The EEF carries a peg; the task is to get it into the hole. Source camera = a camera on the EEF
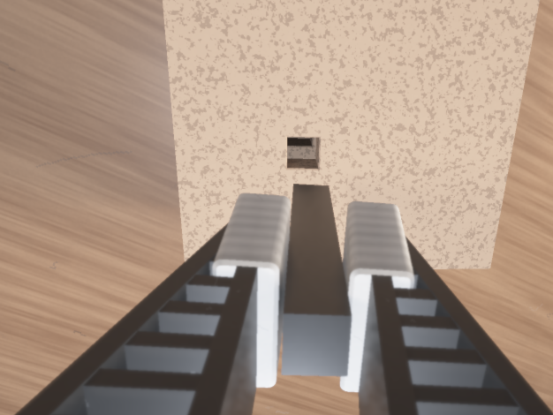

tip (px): [310, 202]
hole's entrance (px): [303, 153]
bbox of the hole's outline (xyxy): [286, 137, 319, 169]
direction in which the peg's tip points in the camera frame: [-0.09, -0.38, 0.92]
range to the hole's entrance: 15.3 cm
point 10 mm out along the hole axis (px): [306, 166]
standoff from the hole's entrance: 23.3 mm
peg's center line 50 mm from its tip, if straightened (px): [339, 334]
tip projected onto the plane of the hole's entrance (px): [302, 165]
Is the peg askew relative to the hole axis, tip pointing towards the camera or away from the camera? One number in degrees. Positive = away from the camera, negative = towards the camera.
+9
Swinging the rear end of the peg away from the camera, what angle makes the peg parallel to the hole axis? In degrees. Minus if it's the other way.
+9
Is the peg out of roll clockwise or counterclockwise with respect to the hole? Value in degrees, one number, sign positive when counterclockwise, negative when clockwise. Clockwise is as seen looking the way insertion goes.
-2
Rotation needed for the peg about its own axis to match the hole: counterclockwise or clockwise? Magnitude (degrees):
counterclockwise, 2°
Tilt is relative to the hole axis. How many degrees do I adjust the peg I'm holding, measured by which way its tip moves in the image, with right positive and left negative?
-2°
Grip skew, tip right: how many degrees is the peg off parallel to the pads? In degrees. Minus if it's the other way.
-2
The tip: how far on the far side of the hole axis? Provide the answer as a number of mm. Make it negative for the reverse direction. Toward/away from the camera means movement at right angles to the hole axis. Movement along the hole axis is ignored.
+2.9
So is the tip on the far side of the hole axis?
yes
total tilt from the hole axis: 9°
